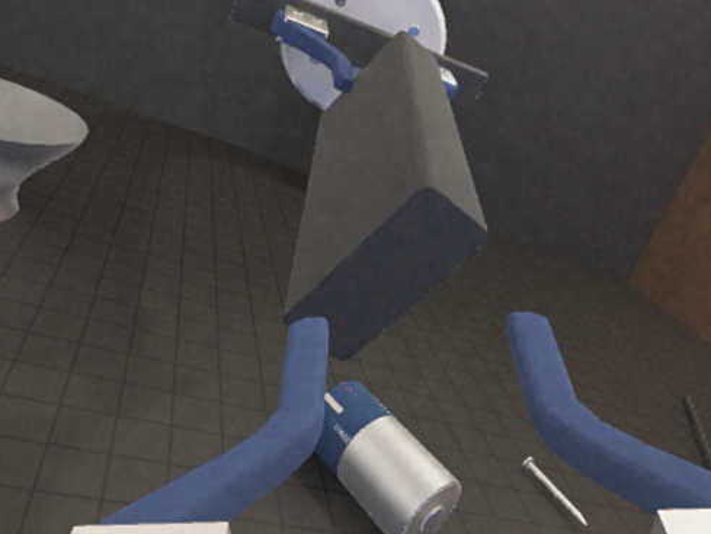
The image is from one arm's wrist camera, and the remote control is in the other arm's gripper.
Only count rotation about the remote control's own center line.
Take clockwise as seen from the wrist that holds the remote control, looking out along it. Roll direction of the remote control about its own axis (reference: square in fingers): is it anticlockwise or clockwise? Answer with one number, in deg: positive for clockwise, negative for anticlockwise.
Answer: -18
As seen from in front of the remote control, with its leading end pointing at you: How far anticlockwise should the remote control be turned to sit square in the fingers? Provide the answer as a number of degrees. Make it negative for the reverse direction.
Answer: +18
